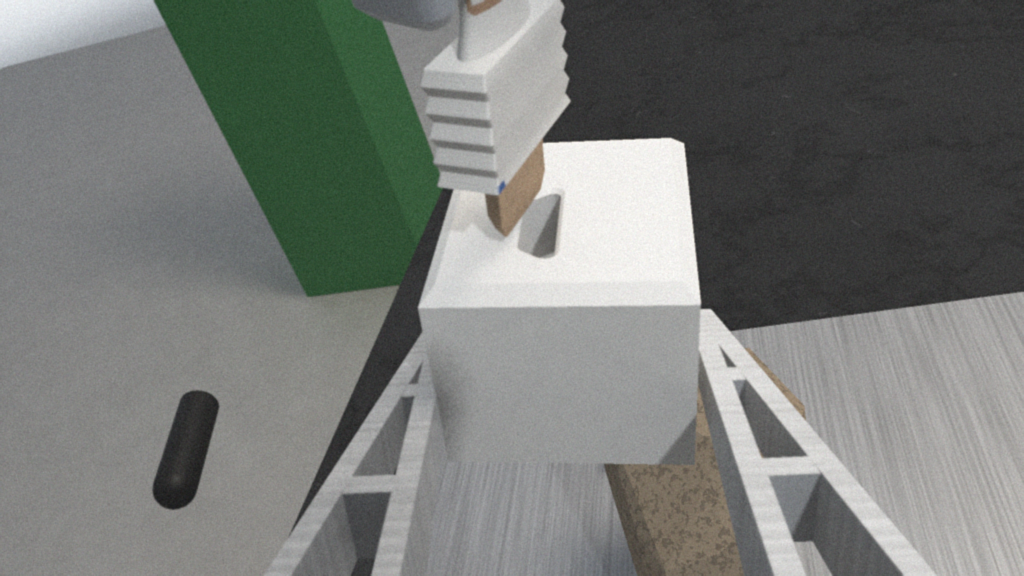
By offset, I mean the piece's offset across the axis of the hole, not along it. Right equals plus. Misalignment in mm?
-3.2 mm

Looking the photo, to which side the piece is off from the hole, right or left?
Left

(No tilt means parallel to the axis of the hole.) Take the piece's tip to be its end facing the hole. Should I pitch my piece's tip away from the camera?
No.

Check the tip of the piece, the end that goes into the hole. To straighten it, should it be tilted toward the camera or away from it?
Toward the camera

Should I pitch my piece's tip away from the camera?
No.

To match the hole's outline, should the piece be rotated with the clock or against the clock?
against

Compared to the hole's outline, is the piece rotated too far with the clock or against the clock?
with
